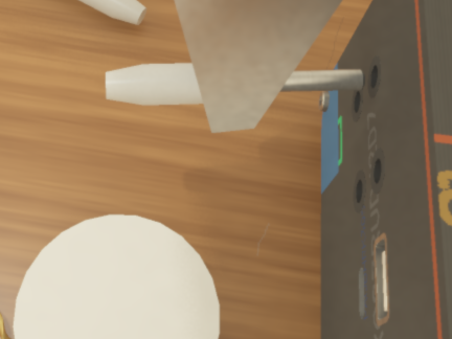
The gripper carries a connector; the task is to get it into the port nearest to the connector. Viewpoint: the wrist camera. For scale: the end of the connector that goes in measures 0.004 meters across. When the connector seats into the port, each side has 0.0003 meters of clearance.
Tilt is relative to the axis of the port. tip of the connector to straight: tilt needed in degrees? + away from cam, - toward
-4°
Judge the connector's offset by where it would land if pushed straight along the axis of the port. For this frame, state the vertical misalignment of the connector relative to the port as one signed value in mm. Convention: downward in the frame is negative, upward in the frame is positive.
-1 mm
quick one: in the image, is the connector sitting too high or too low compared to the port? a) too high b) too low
b
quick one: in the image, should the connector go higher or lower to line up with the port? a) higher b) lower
a
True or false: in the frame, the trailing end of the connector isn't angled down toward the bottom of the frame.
False
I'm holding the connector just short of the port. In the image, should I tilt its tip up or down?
Down
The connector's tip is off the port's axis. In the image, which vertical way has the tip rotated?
Up
